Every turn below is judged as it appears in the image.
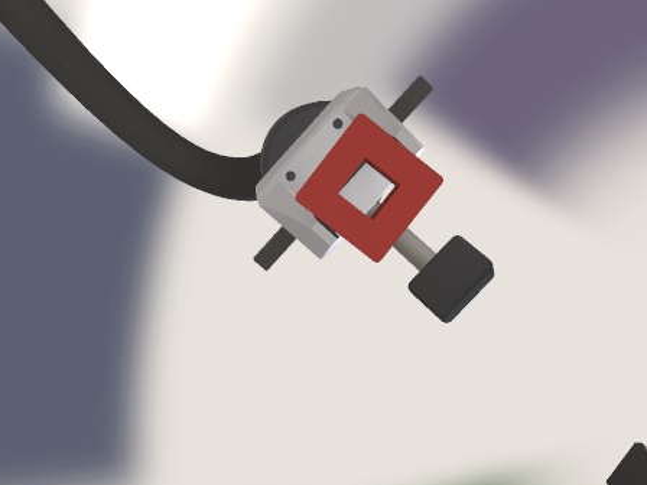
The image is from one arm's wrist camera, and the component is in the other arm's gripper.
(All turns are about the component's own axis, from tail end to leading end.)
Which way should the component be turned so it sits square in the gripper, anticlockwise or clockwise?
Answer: Clockwise
